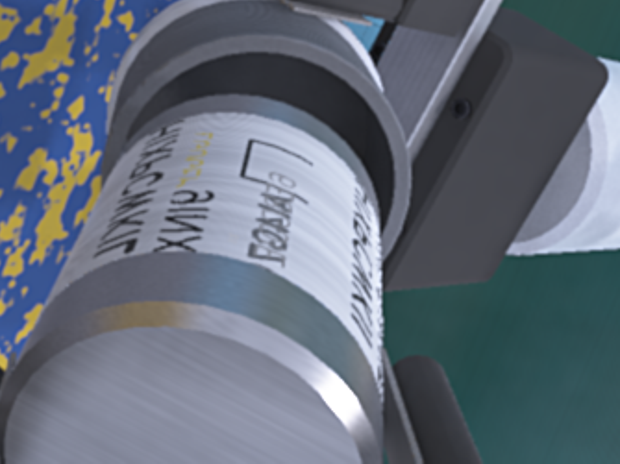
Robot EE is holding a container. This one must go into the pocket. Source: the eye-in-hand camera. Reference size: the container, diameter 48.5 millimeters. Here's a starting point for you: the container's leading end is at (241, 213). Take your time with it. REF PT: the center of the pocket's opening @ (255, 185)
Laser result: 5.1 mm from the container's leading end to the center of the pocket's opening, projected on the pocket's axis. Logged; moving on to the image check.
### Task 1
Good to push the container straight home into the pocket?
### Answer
No. Tilt the container's rear end 10° to the right and 5° toward the viewer, pivoting on its leading end. Shift the container 3.2 mm to the right and 2.8 mm toward the viewer. Then guide it straight in.
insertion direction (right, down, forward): [0.00, -0.24, 0.97]
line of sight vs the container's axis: 32°
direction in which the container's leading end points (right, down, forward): [0.16, -0.34, 0.93]
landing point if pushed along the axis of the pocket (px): (240, 201)
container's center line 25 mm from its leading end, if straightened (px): (249, 282)
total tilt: 11°
